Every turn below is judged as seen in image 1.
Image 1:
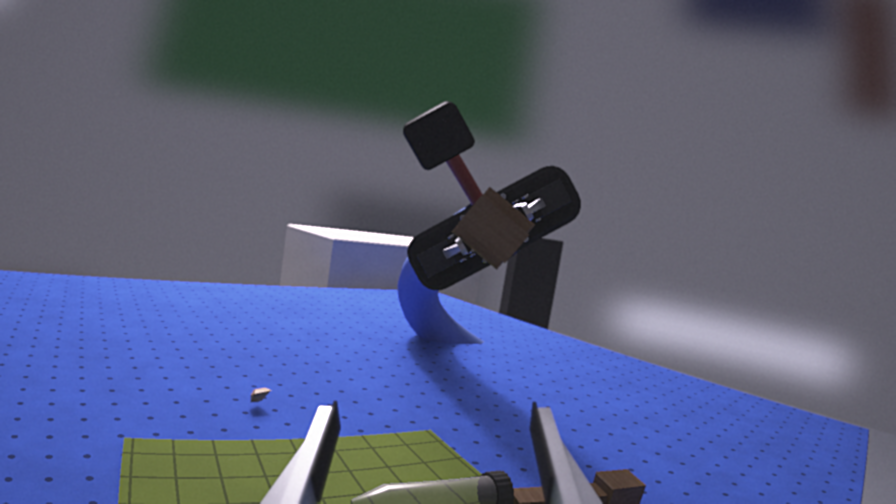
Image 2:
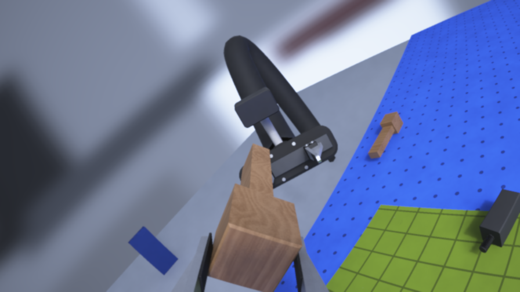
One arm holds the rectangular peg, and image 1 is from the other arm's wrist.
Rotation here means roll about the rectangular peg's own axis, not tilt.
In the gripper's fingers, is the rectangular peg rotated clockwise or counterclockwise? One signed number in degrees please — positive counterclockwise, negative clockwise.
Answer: 22
